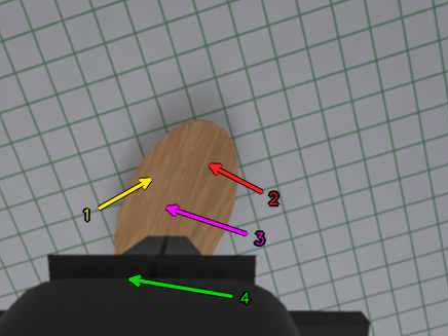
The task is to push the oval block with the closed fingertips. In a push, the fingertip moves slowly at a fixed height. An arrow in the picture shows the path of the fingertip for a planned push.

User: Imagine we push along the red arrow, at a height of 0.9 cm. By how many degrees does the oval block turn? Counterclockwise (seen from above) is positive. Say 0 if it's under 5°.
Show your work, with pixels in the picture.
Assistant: The push goes from (261, 191) to (211, 165).
In the picture, it goes mostly left.
The center of mass is at (175, 210).
The push's line passes above the center of mass.
Pushing left, above the center of mass, turns it counterclockwise.
Answer: 20
